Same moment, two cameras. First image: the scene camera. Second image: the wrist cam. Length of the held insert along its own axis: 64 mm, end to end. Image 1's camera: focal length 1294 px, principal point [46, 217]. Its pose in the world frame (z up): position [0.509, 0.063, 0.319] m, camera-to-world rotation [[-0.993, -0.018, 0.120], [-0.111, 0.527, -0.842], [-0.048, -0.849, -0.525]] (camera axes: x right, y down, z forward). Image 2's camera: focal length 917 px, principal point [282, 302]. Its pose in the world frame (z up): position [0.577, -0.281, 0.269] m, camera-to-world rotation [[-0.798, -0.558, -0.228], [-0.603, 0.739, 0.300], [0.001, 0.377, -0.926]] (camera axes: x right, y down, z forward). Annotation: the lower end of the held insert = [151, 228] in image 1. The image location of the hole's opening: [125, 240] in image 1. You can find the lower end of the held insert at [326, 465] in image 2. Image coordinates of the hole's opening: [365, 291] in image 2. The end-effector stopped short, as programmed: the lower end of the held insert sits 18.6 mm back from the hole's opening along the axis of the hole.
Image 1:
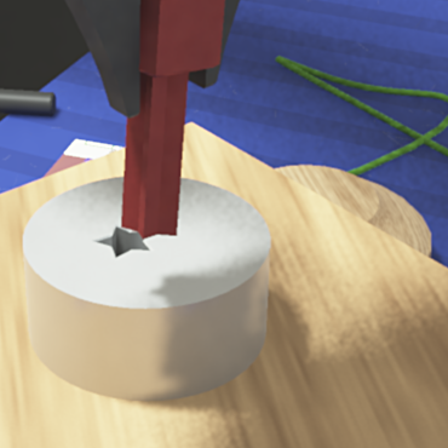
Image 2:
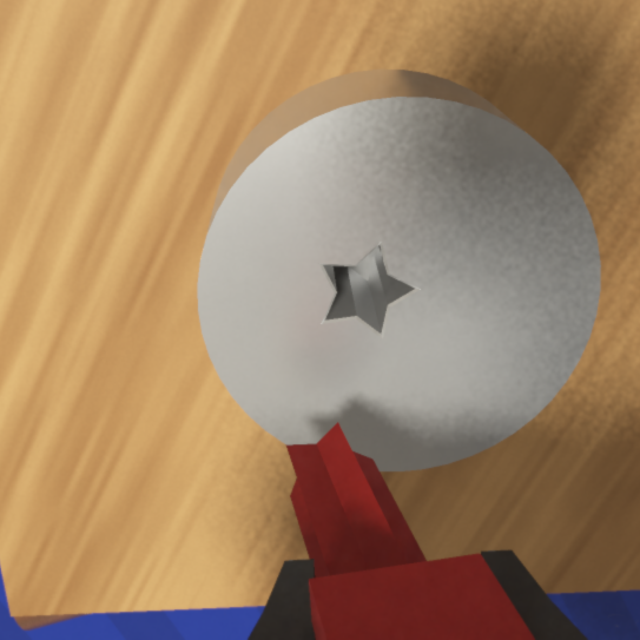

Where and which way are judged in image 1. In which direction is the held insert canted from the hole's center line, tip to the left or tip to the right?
Left
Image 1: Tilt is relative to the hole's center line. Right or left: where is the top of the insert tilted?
right
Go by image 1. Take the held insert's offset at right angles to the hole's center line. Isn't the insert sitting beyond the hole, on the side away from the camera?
No
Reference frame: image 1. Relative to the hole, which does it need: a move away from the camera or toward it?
away
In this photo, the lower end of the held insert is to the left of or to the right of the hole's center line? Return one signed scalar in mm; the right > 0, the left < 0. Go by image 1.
7
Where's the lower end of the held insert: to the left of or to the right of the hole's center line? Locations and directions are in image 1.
Right
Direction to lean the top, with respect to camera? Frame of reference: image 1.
Toward the camera.
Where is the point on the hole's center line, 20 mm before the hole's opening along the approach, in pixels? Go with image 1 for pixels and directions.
[124, 178]
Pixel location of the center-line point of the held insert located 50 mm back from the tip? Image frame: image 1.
[163, 40]
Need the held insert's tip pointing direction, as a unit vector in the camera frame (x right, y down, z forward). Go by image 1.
[-0.03, 0.92, 0.39]
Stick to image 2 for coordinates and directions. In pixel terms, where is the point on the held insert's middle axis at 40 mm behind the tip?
[387, 613]
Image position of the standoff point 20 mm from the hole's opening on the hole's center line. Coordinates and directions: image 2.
[376, 340]
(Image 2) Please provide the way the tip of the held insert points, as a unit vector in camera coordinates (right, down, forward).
[-0.14, -0.28, 0.95]
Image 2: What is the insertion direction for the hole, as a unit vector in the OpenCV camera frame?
[0.00, -0.38, 0.93]
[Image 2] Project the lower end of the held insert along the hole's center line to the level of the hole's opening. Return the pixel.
[321, 410]
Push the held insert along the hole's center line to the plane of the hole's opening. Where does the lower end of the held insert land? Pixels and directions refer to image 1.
[151, 287]
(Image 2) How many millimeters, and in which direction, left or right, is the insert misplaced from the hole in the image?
11 mm, left
